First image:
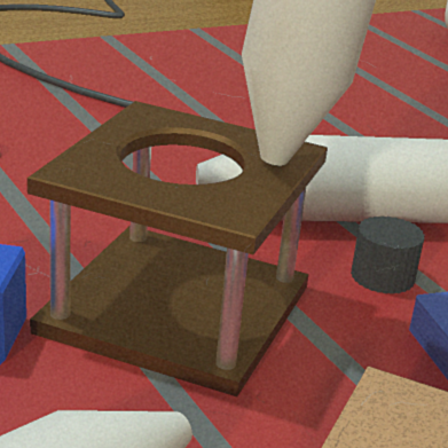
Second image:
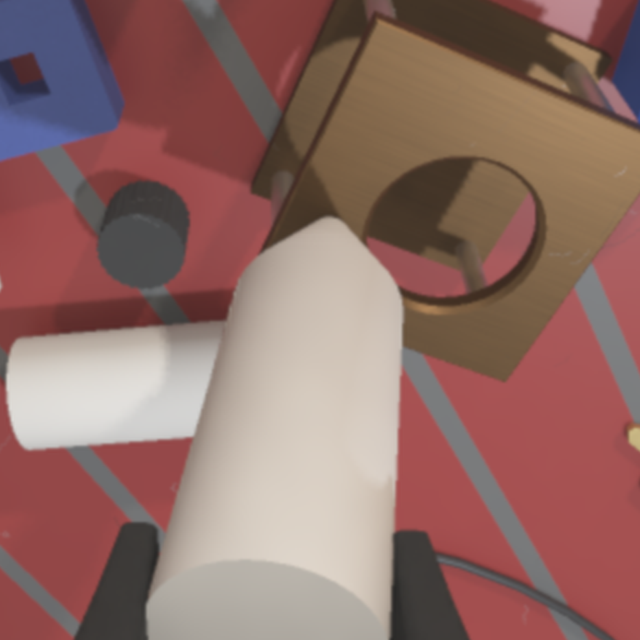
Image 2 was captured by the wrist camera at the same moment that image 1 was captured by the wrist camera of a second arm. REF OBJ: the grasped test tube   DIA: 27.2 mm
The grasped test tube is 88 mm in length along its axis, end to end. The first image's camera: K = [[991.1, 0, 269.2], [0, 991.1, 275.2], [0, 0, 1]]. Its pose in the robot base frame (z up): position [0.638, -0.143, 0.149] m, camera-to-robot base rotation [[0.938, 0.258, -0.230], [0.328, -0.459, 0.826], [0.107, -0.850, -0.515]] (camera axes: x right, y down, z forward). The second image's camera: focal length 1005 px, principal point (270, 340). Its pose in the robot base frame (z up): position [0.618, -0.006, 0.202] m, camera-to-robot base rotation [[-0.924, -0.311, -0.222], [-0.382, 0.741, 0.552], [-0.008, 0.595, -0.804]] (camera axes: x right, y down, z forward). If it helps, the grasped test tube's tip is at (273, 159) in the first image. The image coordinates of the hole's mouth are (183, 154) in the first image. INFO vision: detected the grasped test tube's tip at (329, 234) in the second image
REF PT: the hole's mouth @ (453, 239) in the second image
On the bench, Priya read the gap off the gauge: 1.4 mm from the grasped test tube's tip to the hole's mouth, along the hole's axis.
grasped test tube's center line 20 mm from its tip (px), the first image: (292, 84)
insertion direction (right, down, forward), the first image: [-0.11, 0.85, 0.52]
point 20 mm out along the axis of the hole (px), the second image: (470, 301)
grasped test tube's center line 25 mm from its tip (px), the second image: (317, 313)
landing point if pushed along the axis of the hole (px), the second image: (329, 229)
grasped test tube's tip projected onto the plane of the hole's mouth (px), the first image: (273, 164)

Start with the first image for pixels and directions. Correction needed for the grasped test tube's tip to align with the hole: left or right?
left

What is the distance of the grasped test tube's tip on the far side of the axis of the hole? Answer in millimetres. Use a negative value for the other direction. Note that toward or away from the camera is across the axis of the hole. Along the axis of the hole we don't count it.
-0.6

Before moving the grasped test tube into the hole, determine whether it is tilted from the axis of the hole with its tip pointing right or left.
left

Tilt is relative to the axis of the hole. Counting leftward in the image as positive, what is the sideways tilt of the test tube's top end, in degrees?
-7°

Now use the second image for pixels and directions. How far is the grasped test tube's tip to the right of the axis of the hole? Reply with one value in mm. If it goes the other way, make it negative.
-21.6

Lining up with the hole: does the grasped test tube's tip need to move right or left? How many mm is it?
right, 21.6 mm
